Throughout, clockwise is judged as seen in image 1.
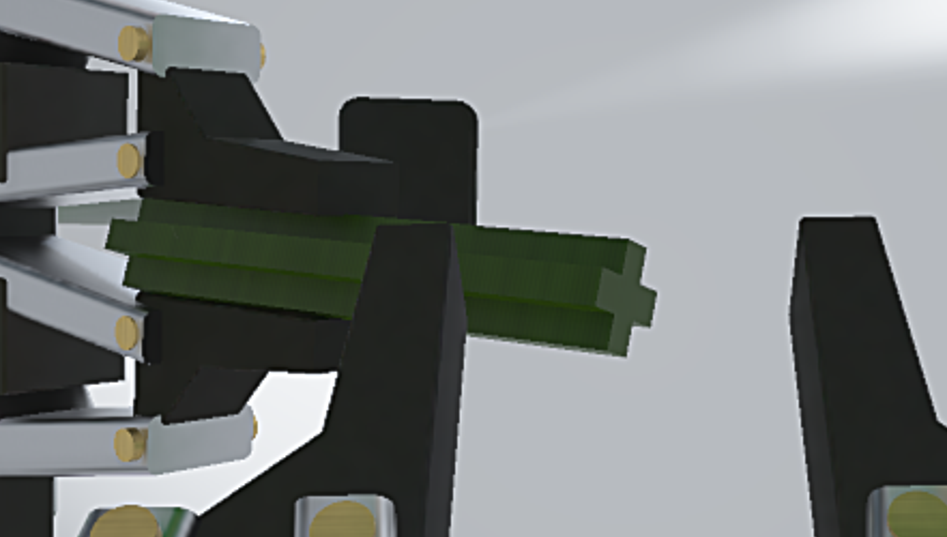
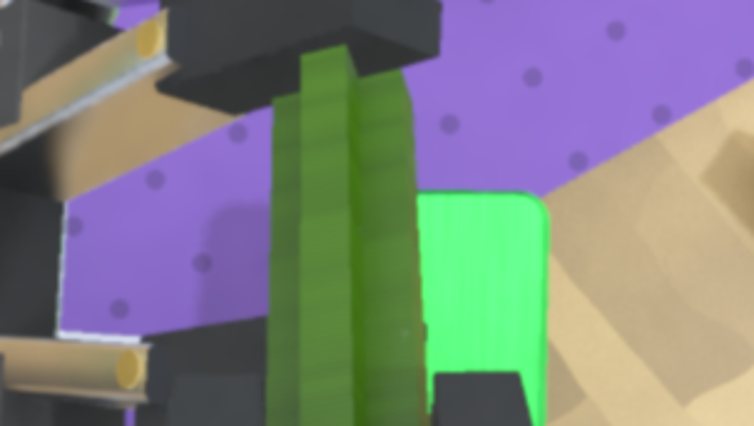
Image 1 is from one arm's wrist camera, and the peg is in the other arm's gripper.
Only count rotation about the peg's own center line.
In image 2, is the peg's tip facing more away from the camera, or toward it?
away

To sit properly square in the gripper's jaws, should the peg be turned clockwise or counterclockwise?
counterclockwise

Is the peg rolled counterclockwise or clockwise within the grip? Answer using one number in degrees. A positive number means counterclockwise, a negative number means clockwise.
-16
